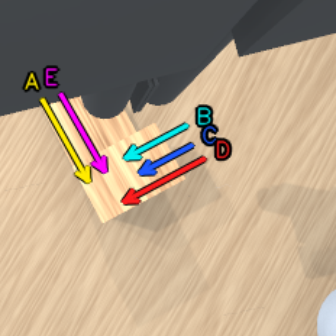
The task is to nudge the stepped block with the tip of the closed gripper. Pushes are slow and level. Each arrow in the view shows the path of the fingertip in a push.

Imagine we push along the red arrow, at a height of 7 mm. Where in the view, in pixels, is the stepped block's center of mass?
(114, 161)

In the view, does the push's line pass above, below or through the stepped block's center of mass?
Below it

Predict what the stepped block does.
It slides, and turns clockwise by about 50° (seen from above).
